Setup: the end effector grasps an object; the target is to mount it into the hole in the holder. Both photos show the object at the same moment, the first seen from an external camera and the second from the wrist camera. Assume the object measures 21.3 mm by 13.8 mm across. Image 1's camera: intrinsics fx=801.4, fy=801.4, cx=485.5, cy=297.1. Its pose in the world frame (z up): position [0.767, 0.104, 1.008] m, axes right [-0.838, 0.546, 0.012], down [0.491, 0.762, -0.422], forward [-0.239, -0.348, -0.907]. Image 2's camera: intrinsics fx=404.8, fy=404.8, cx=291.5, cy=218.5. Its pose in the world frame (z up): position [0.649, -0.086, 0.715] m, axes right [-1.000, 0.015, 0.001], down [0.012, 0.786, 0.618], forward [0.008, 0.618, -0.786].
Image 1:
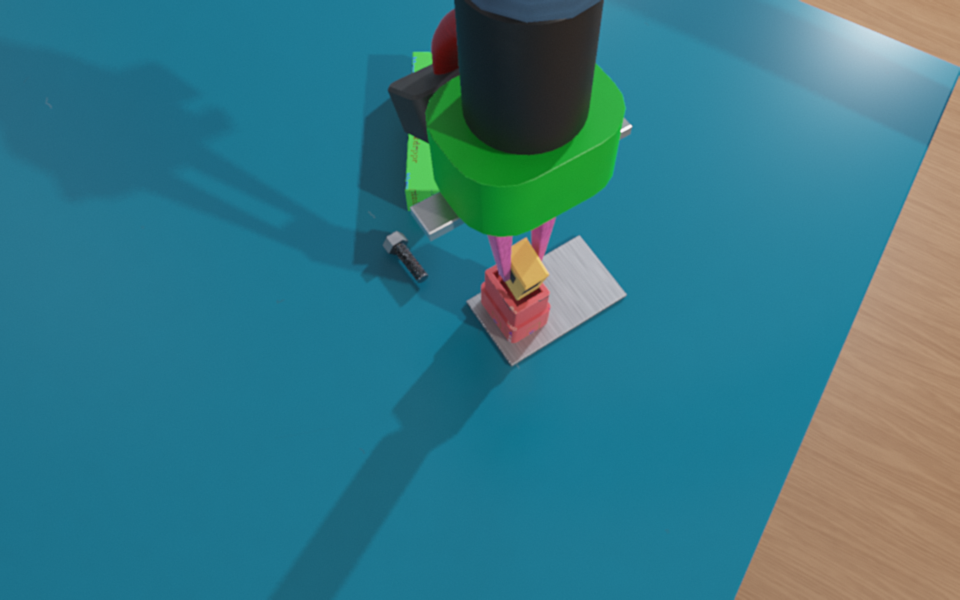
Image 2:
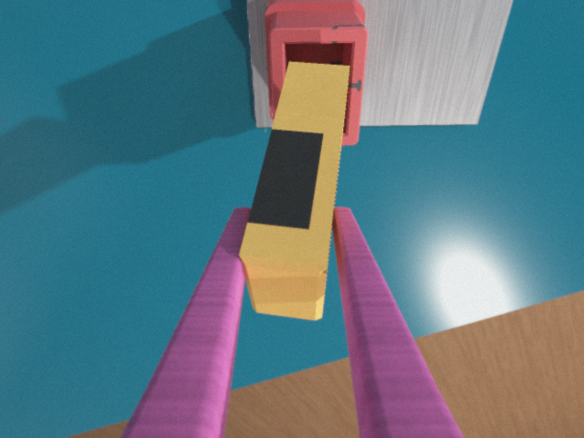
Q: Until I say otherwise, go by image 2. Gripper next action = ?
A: Tilt the object's rear end 11 degrees right and 15 degrees closer to the camera, pivoting on its leading end. Then push it straight in.
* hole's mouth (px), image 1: [517, 282]
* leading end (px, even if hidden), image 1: [517, 277]
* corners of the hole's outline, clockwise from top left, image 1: [492, 273], [517, 258], [541, 291], [517, 306]
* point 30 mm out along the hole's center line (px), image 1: [520, 256]
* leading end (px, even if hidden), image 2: [318, 98]
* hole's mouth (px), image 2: [317, 92]
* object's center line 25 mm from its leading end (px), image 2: [305, 174]
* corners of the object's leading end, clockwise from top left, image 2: [295, 63], [344, 67], [338, 129], [296, 125]
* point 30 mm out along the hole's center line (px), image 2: [324, 148]
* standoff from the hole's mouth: 5.2 mm
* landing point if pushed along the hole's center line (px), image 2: [317, 91]
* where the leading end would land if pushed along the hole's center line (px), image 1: [516, 281]
